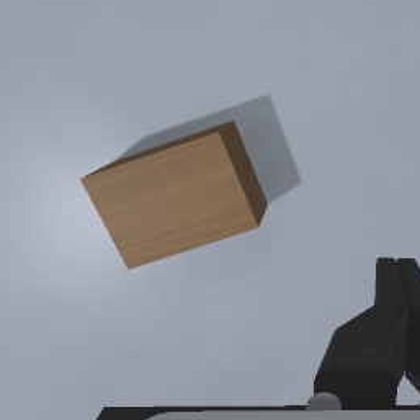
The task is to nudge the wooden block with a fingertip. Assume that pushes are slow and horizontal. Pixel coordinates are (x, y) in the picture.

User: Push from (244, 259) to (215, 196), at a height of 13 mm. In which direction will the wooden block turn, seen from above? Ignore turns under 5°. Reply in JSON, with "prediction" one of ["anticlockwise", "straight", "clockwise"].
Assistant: {"prediction": "anticlockwise"}
